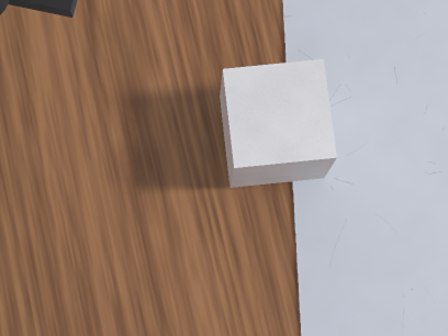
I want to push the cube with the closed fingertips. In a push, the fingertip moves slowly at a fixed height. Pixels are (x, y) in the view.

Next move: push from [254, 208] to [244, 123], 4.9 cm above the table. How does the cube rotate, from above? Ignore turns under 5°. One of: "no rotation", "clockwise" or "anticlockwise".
clockwise

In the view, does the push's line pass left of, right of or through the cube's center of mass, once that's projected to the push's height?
Left of it

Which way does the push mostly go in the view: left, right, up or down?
up
